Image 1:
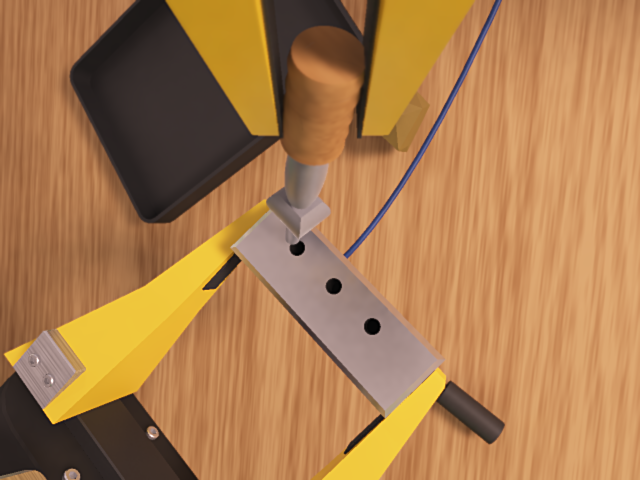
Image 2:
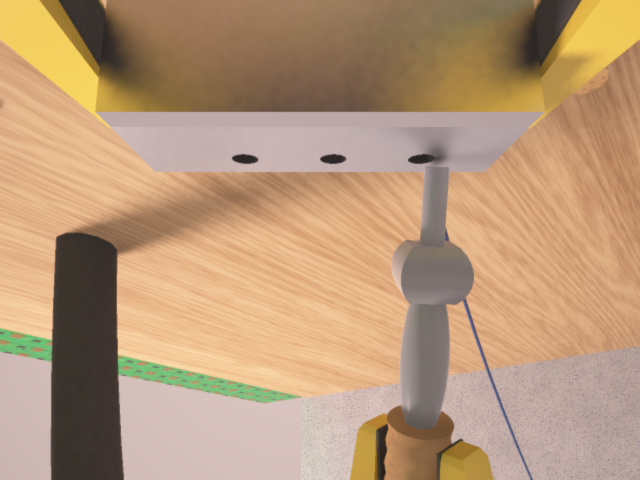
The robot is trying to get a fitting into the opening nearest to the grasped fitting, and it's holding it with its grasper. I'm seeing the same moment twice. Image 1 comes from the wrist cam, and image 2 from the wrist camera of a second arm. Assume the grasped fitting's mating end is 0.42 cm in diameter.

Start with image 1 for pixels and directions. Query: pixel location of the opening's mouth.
(297, 248)

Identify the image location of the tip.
(292, 237)

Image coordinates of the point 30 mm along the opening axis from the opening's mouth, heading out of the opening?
(269, 226)

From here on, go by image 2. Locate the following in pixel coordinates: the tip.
(437, 166)

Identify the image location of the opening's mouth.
(421, 159)

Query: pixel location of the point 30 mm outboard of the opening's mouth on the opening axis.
(429, 340)

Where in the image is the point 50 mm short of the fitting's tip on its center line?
(419, 434)

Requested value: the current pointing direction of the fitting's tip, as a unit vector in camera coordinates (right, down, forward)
[0.03, -0.98, -0.17]

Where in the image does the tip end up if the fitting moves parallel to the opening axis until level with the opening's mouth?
(436, 161)

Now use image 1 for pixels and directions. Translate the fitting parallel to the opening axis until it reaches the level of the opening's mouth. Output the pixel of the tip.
(293, 238)

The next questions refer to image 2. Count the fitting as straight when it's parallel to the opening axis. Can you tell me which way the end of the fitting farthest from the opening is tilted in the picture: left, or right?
Left

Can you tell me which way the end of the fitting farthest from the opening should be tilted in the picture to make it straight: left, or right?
Right

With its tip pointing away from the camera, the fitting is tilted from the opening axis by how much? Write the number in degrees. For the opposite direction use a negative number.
-21

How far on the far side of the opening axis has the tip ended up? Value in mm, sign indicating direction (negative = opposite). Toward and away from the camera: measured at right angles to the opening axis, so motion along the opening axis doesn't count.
+1.6

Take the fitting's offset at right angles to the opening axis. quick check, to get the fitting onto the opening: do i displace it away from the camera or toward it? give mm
toward the camera, 1.6 mm
